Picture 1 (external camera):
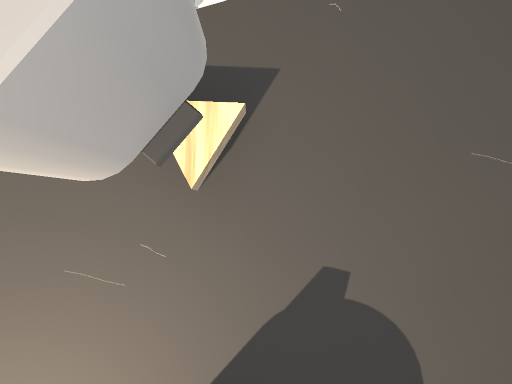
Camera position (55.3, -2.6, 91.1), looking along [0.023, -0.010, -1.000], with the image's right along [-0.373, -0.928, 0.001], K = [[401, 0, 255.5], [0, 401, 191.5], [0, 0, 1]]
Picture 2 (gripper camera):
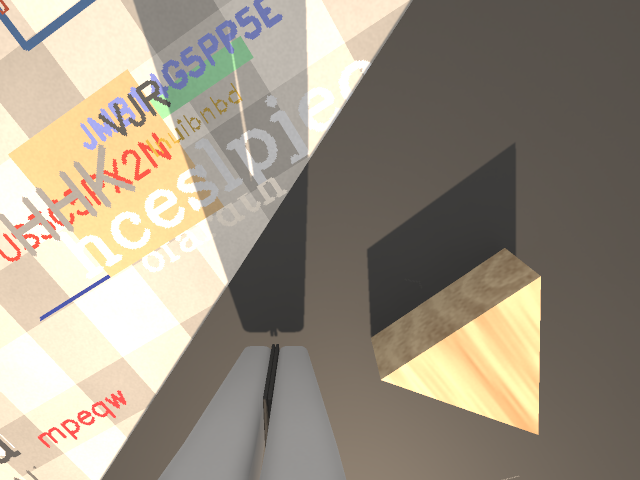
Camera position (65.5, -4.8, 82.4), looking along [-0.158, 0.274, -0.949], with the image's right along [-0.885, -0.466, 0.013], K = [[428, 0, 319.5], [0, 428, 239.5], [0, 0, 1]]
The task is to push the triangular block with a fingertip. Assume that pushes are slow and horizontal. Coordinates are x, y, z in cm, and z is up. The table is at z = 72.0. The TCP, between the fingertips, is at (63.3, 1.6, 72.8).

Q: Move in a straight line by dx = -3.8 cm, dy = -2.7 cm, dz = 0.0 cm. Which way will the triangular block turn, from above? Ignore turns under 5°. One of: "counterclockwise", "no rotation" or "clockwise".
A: no rotation
